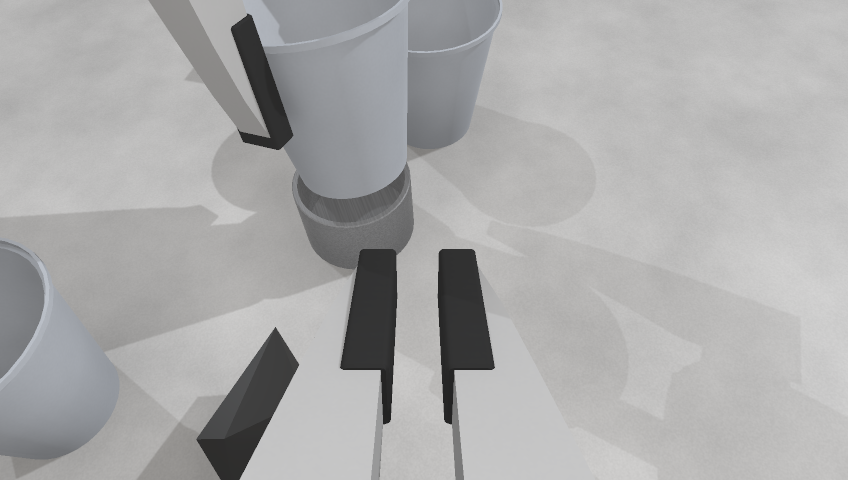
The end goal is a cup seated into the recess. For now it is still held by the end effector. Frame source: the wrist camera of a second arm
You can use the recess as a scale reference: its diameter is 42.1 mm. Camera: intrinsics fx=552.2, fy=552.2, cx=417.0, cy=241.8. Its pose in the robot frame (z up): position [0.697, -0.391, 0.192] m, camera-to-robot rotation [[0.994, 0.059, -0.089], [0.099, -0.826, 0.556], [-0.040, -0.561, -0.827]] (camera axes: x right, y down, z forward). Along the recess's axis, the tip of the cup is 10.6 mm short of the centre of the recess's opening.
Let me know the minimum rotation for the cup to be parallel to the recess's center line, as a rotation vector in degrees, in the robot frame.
[9, 6, 0]

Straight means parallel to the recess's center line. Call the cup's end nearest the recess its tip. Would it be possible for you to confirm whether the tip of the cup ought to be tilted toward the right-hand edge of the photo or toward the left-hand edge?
It ought to be tilted toward the left-hand edge.

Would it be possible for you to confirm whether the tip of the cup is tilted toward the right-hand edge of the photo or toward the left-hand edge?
It is tilted toward the right-hand edge.

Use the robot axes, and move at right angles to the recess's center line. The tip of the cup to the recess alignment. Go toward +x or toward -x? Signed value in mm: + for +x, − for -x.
-3

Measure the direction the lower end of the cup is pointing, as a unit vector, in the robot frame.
[0.10, -0.15, -0.98]

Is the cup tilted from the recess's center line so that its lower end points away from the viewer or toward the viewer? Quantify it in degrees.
10° toward

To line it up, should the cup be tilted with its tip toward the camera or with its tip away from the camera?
Tilt it 10° with its tip away from the camera.

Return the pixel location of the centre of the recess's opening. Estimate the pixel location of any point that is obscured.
(351, 178)

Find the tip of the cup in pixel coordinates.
(353, 162)

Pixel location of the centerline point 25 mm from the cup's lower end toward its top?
(338, 104)

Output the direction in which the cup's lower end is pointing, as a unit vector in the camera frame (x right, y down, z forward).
[0.13, 0.68, 0.72]

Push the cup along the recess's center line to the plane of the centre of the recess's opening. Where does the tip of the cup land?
(357, 181)

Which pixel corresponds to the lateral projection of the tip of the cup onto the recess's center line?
(347, 160)

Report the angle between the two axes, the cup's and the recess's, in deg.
11
